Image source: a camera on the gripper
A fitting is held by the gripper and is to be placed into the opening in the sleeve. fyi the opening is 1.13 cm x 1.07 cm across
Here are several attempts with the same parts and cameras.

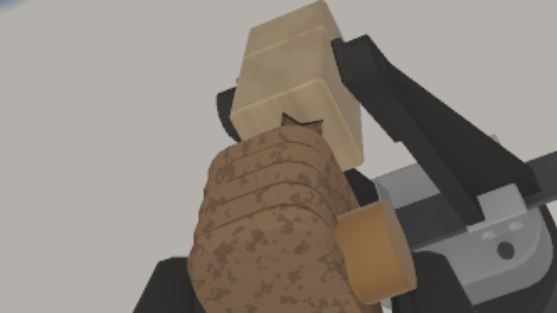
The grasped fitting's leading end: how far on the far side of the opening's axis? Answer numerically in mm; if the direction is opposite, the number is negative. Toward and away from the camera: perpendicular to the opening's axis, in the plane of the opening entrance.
0.1
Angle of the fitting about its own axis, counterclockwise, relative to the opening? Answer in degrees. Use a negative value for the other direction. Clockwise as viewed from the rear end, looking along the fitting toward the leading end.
0.0
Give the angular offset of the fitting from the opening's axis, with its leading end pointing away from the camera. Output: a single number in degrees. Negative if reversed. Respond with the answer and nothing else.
0.3
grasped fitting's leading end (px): (297, 141)
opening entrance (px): (297, 140)

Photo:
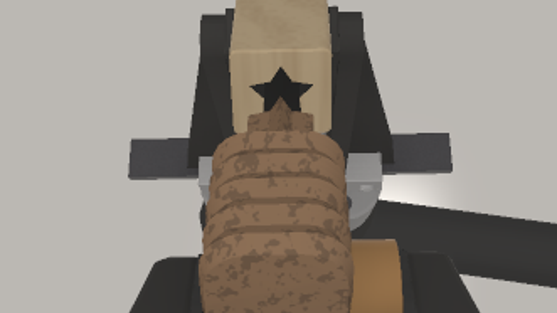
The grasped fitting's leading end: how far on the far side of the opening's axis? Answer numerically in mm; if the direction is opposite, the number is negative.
0.0
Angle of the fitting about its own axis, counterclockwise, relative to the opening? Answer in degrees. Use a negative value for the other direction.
0.0
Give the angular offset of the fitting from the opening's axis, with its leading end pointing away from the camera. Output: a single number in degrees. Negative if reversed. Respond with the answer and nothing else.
0.0
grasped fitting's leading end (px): (281, 122)
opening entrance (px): (281, 93)

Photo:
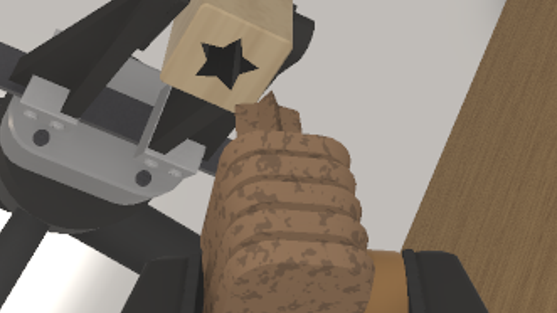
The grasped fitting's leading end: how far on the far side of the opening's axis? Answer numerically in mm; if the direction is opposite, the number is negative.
3.3
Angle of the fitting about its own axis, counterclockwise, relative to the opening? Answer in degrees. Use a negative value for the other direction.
16.2
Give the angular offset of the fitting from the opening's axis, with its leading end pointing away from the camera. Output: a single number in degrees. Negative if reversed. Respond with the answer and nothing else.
-3.1
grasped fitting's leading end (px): (264, 115)
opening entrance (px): (225, 63)

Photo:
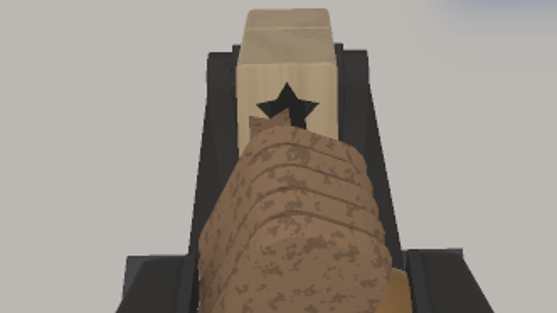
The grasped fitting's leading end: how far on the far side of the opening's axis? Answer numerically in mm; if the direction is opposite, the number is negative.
0.9
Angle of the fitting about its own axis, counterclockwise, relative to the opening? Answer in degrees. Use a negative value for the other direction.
-25.4
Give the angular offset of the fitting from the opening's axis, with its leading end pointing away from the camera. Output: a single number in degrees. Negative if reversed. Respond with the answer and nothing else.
-9.8
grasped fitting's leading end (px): (274, 133)
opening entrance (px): (287, 113)

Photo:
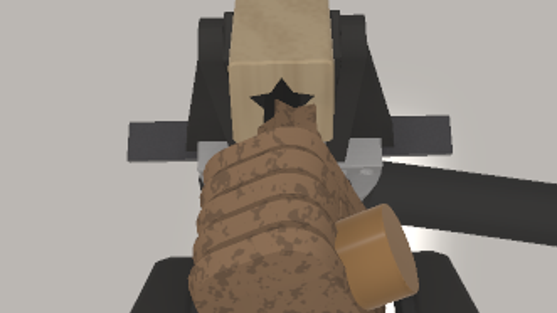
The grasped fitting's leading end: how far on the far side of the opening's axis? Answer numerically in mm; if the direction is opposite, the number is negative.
0.3
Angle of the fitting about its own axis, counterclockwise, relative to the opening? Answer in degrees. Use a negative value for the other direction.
26.1
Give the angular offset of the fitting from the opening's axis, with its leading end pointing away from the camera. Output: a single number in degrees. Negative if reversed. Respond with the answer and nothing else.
3.3
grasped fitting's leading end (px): (291, 122)
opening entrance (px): (282, 104)
